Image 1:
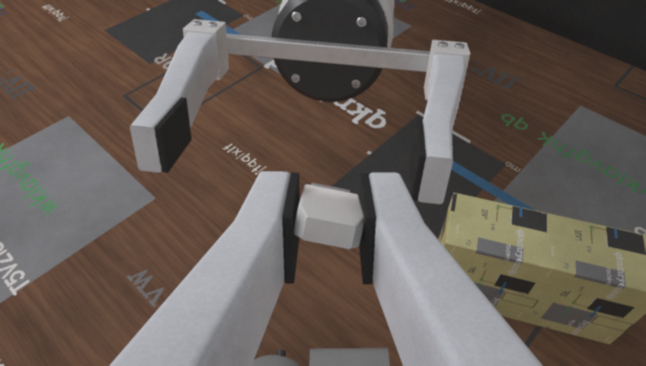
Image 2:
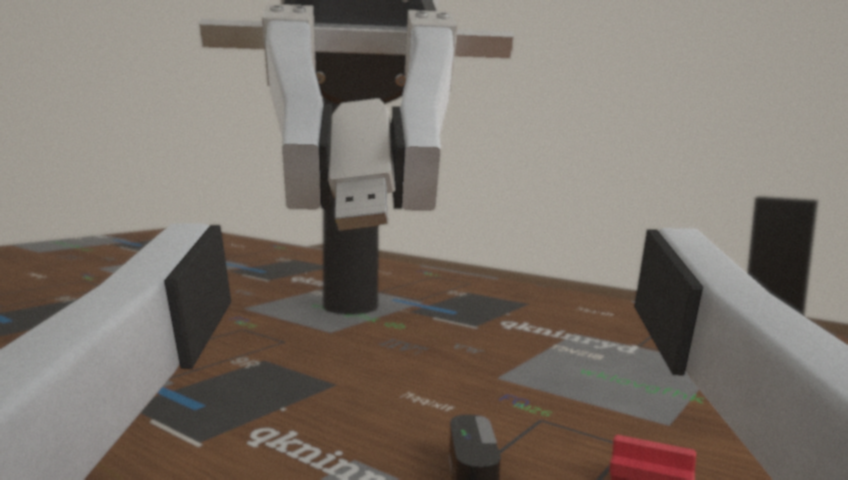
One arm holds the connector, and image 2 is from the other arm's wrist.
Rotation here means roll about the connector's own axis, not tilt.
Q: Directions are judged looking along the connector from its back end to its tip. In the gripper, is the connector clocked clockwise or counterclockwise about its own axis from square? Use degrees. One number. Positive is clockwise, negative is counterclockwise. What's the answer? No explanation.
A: 10.8
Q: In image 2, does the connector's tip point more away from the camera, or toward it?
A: Toward
